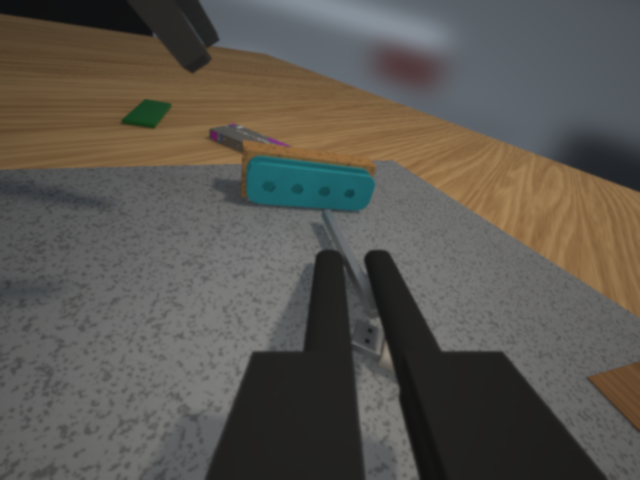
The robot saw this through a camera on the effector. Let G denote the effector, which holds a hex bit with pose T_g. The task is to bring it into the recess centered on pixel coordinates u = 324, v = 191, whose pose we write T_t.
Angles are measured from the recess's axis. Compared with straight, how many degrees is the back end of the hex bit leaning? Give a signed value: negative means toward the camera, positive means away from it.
+3°

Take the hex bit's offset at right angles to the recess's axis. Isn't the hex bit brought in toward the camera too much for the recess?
No

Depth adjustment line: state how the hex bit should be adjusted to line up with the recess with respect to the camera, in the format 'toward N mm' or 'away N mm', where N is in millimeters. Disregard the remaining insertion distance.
toward 4.7 mm

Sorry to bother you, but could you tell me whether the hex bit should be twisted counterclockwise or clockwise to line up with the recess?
Clockwise

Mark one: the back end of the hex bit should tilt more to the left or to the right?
left

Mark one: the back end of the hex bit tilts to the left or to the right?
right

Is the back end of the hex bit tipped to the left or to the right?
right

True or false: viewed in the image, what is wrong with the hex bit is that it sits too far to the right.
False
